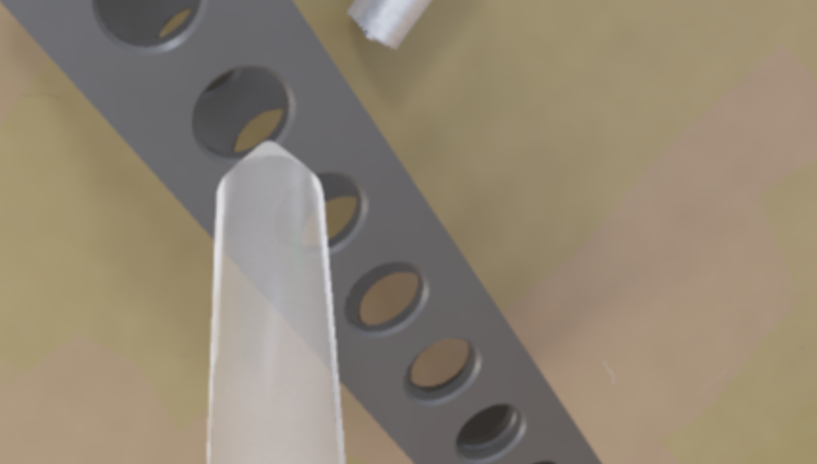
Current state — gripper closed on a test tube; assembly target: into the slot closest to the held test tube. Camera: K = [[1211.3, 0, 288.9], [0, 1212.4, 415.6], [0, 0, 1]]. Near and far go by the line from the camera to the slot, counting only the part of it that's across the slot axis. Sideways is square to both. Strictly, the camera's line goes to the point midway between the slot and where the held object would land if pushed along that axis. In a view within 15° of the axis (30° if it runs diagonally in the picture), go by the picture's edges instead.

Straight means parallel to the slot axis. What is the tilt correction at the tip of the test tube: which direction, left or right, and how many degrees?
Left, 16°
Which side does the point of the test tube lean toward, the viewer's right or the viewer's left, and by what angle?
The viewer's right, 16°
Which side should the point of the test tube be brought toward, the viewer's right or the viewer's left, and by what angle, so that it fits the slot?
The viewer's left, 16°
